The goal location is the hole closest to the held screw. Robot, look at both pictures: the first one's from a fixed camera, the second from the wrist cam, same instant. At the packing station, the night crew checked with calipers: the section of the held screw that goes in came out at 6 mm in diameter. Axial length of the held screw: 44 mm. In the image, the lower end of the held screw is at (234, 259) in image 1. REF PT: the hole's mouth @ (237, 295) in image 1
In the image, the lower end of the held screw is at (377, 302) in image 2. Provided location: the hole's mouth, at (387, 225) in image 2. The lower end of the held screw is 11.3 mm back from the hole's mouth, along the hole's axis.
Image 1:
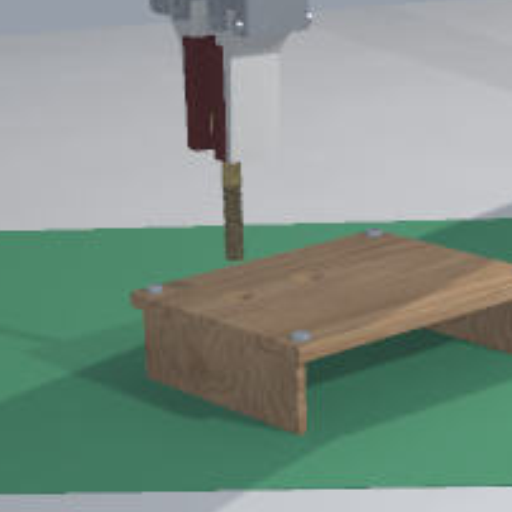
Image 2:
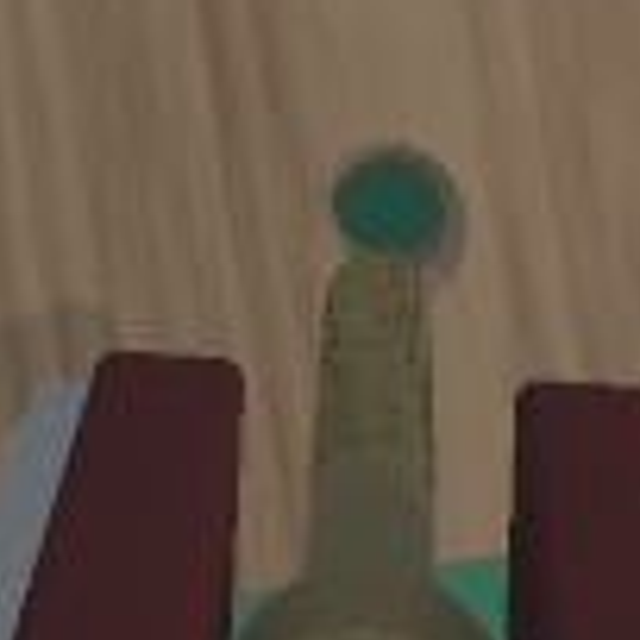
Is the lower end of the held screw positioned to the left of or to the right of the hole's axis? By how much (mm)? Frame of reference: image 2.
0.4 mm left
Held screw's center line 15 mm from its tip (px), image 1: (232, 210)
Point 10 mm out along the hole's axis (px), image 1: (235, 263)
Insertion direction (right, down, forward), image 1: [0.04, 0.94, 0.34]
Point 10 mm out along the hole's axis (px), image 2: (385, 292)
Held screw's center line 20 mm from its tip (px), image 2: (372, 477)
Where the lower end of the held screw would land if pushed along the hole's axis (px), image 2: (379, 226)
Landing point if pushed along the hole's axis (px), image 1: (236, 295)
